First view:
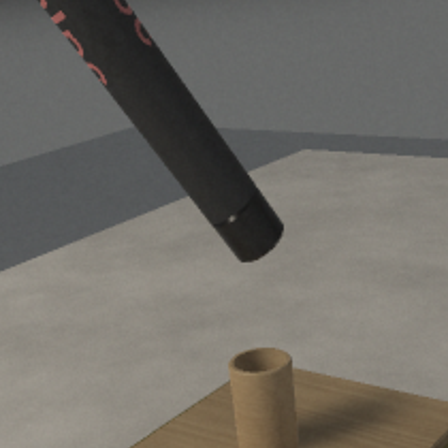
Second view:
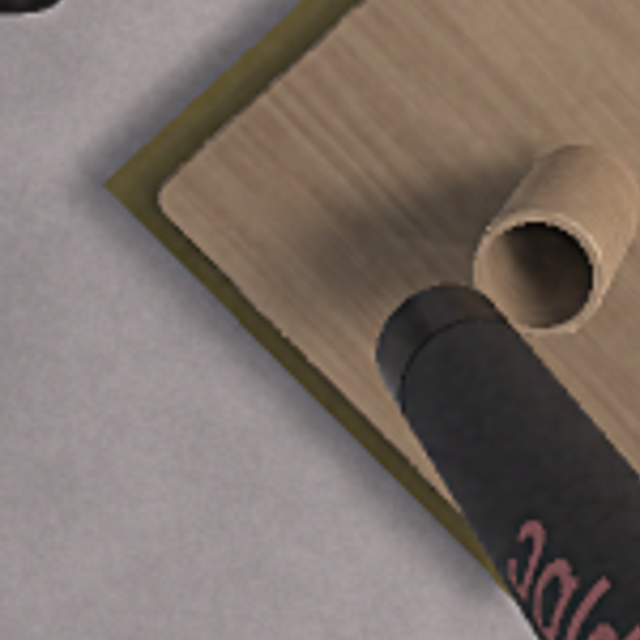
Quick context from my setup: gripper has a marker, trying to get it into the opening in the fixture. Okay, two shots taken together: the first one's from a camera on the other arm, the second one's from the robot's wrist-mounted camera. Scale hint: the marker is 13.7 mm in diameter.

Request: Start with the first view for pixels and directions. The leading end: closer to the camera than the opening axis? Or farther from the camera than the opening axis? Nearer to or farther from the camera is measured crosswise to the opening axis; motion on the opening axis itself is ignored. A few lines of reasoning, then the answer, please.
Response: The first view: leading end at (263, 245), opening at (259, 360)
The second view: leading end at (439, 342), opening at (537, 275)
Let g be the gap along the axis, d the offset away from the first view's camera, and s the offset to the right in the first view
s ≈ 3.8 mm
In the first view it looks 27.1 mm out along the axis: 0.91 g + 0.41 d = 27.1
In the second view it looks 11.1 mm out along the axis: 0.43 g + 0.84 d + 0.32 s = 11.1
Solving: g = 31.8 mm, d = -4.5 mm
Final answer: Closer
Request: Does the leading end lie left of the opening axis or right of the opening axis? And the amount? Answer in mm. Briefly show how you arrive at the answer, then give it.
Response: Leading end at (263, 245), opening at (259, 360)
Gap along the axis ≈ 31.8 mm
Pushed straight in, it lands at (274, 366)
Its miss has a component of 14.3 px right
Scale that way ≈ 3.75 px/mm
Offset = 14.3 / 3.75 = 3.8 mm
Final answer: 3.8 mm right
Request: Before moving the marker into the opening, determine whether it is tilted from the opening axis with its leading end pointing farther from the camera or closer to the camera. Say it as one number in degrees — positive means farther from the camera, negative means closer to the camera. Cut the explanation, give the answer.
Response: 8
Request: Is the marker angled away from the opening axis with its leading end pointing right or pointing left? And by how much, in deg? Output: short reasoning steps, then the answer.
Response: Leading end at (263, 245)
50 mm back along its center line: (123, 55)
If it were straight, that would be at (239, 2)
The difference has a component of 121.3 px left
At about 4.85 px/mm, that's 121.3 / 4.85 = 25.0 mm
Its tail end leans asin(25.0 / 50) = 30° that way, so its leading end points right
Final answer: 30° right
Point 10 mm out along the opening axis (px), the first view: (255, 325)
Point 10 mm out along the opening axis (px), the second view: (518, 307)
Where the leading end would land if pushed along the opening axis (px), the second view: (513, 235)
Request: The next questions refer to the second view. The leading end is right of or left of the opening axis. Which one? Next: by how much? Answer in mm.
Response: 2.9 mm left
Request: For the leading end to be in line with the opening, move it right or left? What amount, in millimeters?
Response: 2.9 mm right
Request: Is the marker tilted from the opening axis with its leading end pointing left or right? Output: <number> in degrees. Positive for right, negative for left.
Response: -31
